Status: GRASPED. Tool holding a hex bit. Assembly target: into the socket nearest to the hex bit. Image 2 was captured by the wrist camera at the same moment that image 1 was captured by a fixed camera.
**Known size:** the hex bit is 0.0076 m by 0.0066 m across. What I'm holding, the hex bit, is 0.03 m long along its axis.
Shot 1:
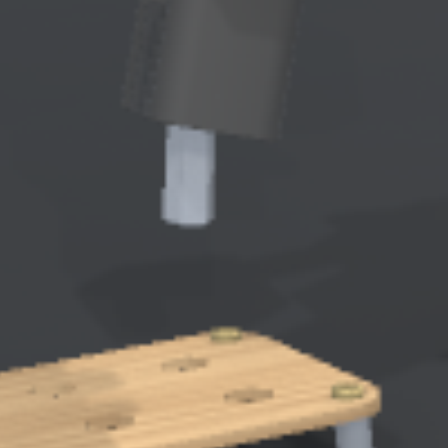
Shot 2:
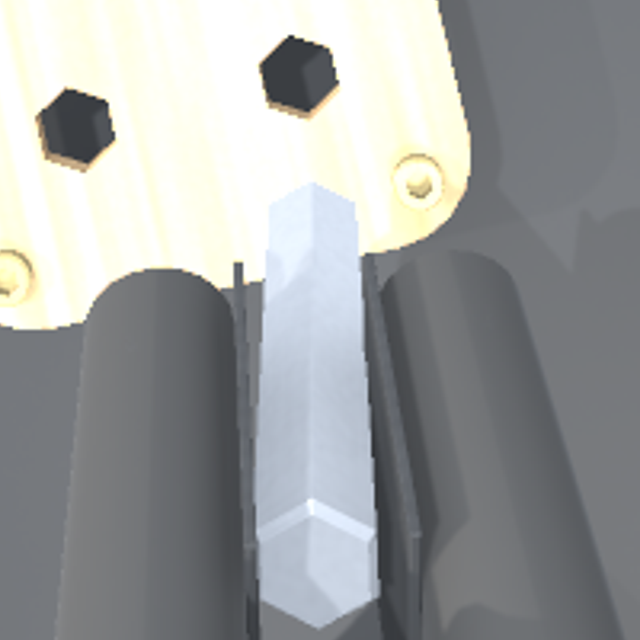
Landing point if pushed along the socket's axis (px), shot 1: [206, 359]
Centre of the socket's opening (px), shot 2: [299, 77]
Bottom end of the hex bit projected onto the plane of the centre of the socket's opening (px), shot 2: [309, 116]
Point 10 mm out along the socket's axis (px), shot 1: [176, 302]
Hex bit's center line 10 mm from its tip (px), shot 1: [190, 160]
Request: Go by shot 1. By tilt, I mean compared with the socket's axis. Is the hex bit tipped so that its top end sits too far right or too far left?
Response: right
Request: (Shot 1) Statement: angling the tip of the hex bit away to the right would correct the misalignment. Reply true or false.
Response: true
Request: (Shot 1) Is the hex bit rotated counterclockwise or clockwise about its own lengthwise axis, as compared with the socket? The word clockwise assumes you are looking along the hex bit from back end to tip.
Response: Clockwise
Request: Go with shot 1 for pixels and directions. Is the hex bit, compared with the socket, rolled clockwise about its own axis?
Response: Yes
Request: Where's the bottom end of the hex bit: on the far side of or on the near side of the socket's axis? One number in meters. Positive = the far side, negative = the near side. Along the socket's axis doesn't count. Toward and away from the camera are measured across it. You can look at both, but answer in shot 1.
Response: 0.002
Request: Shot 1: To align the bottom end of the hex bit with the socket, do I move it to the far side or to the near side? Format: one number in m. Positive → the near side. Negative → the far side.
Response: 0.002
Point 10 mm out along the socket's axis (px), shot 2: [299, 116]
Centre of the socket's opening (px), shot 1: [185, 363]
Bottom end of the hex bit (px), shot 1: [187, 221]
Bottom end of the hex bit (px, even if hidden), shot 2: [313, 223]
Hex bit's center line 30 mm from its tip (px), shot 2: [315, 566]
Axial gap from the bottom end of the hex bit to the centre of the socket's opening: 0.023 m
